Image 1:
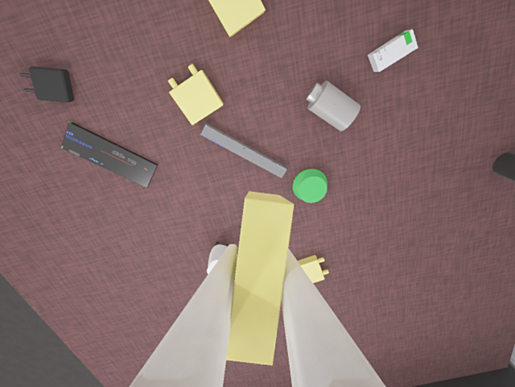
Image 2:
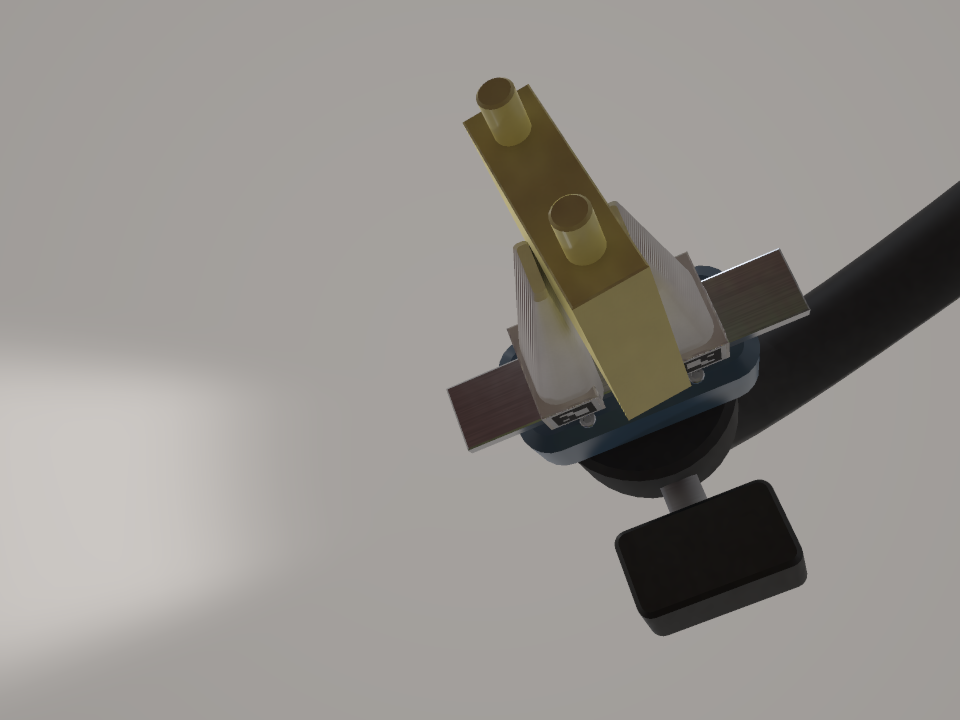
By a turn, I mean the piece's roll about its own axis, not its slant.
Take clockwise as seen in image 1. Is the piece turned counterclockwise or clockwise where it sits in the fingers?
clockwise
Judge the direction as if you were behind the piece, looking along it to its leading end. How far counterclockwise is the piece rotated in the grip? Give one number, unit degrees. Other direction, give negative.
-7
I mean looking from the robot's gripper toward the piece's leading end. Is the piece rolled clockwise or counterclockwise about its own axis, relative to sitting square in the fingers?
clockwise
